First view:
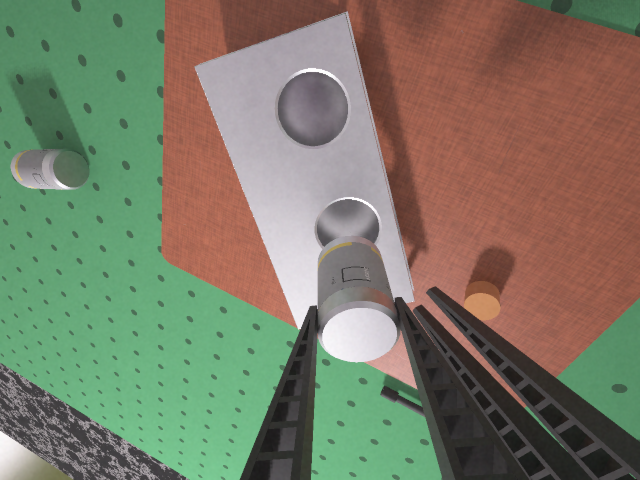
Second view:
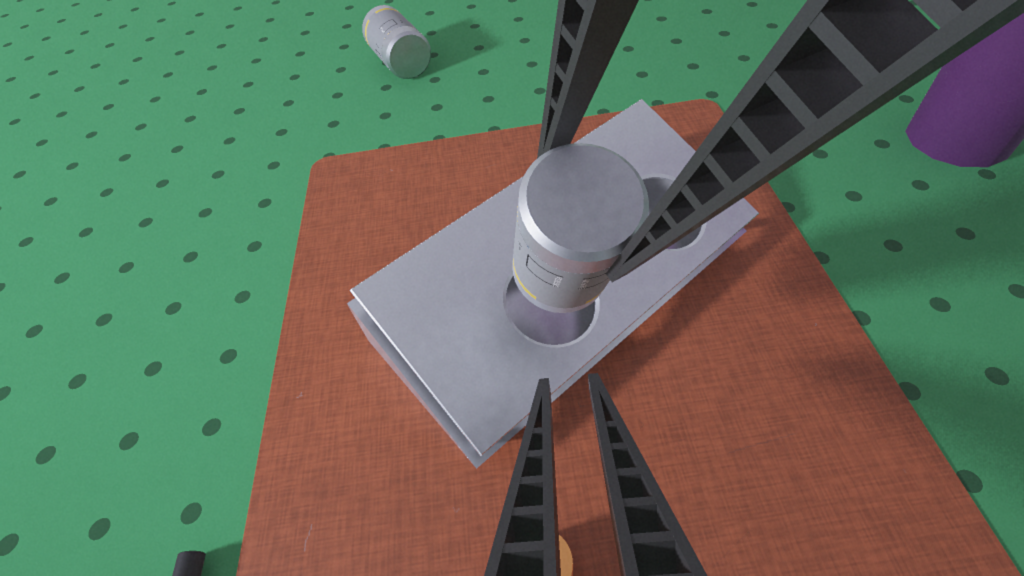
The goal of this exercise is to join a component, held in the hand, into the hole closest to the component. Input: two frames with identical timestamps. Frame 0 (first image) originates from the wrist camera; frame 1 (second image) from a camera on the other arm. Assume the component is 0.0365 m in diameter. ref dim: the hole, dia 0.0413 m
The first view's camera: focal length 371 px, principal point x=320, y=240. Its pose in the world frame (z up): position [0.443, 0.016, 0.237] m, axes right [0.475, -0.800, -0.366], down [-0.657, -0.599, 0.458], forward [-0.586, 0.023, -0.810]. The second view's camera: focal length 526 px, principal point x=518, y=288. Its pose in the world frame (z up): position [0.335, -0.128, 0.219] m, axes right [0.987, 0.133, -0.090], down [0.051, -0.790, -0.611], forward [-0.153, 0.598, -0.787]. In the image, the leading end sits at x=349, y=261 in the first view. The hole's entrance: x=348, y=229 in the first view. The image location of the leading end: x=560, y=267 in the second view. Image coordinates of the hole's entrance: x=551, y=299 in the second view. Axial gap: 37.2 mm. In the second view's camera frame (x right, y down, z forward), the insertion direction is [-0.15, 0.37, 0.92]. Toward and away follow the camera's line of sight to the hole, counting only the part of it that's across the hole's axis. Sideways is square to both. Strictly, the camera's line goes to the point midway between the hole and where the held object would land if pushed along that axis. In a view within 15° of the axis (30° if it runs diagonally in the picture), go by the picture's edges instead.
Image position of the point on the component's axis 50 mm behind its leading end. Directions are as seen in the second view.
x=580, y=210
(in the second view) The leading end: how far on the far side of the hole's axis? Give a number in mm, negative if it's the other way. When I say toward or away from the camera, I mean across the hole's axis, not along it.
-3.5
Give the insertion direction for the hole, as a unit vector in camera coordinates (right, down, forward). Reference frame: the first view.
[0.02, -0.39, 0.92]
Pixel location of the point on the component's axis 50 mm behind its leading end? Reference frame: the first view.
x=357, y=323
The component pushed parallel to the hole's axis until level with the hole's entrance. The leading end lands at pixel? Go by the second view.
x=541, y=301
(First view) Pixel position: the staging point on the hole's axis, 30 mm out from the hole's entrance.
x=350, y=248
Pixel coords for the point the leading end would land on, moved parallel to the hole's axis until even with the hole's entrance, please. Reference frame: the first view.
x=346, y=236
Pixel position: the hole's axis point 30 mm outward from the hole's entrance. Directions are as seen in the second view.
x=567, y=273
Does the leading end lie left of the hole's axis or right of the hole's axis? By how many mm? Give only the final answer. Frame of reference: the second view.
left, 3.6 mm
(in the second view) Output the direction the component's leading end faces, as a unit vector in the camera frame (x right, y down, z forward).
[-0.04, 0.30, 0.95]
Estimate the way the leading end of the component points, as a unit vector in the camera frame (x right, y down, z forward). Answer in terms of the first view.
[-0.01, -0.51, 0.86]
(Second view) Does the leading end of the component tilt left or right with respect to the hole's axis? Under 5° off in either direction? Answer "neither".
neither
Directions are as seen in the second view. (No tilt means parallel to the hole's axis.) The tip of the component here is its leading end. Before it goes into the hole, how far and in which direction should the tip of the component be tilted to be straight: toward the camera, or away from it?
7° toward the camera
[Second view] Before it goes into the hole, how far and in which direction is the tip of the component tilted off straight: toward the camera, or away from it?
7° away from the camera
